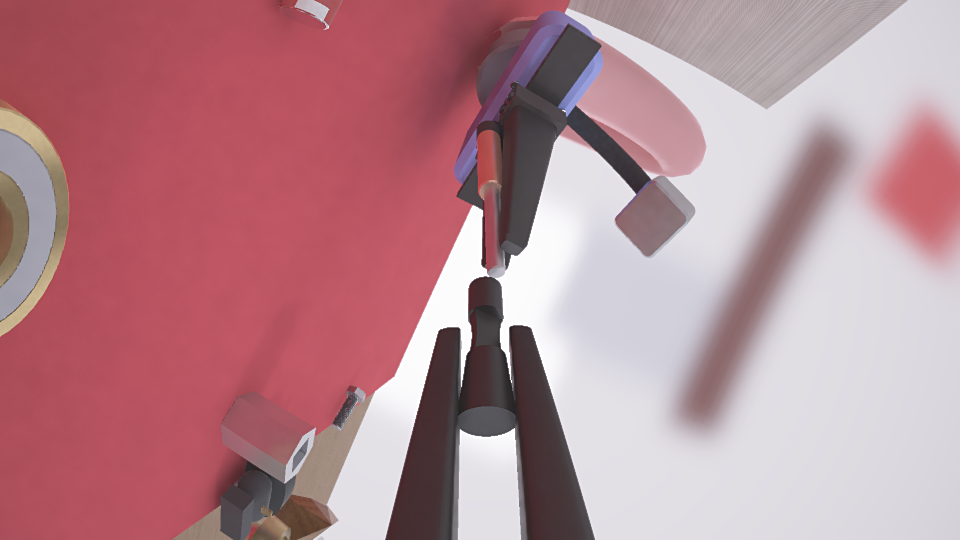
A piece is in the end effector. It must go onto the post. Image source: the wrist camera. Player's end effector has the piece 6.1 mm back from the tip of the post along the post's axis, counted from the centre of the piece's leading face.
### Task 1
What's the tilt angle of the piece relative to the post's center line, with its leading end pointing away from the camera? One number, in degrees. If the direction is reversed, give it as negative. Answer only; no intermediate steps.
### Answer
+10
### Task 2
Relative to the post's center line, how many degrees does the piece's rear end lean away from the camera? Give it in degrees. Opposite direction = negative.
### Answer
-10
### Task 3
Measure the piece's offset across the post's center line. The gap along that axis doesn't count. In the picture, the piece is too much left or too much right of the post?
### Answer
Too much left
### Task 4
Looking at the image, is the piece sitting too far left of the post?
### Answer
Yes
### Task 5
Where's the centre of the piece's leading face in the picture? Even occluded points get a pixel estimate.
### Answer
x=485, y=288
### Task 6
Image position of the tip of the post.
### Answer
x=496, y=273
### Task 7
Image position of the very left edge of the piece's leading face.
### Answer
x=468, y=289
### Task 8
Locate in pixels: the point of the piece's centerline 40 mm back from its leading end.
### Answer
x=486, y=397
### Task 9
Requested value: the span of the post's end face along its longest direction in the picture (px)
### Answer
16 px
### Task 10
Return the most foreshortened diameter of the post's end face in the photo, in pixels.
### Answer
10 px
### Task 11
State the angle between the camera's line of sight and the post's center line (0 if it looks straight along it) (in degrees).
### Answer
50°
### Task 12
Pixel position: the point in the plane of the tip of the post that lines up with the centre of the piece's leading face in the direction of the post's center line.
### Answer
x=484, y=273
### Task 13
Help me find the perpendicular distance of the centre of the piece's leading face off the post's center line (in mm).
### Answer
3.6 mm
